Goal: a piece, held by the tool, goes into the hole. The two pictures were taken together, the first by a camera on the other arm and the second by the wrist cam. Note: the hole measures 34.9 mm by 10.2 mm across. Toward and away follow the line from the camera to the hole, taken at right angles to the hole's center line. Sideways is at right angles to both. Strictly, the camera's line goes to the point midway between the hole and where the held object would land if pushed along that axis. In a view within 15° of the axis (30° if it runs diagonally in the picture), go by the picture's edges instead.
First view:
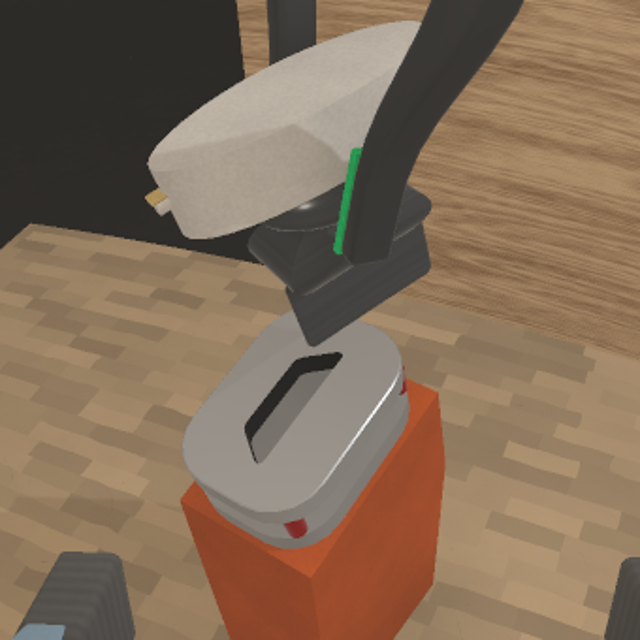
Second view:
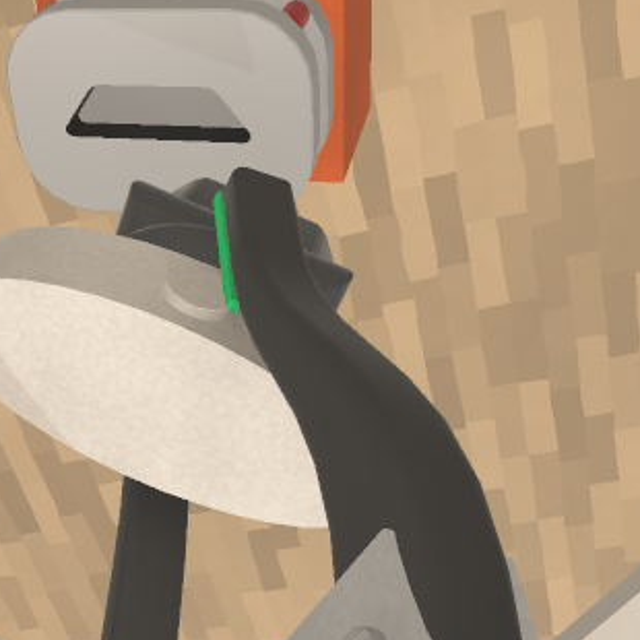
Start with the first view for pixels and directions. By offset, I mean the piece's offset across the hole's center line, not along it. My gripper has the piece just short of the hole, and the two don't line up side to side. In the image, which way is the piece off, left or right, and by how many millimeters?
Right, 23 mm
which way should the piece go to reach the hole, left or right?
left
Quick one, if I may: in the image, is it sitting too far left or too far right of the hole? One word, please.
right
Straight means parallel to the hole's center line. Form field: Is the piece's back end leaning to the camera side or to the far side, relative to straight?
The back end leans 4° to the far side.
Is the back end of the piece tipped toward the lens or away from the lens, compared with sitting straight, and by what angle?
Away from the lens, 4°
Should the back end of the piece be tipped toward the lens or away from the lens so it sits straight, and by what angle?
Toward the lens, 4°
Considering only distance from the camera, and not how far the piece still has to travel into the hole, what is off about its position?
It is too far from the camera
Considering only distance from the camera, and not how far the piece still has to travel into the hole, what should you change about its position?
Move it closer to the camera
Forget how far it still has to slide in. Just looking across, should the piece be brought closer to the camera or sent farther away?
closer
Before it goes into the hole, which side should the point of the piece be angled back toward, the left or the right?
It should be angled back toward the left.
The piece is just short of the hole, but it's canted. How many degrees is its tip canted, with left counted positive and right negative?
-3°
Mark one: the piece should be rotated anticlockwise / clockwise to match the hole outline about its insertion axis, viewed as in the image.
anticlockwise
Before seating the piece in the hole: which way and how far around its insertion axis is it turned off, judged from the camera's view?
clockwise 22°
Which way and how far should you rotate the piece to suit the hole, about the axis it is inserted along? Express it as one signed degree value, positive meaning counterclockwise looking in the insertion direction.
+22°
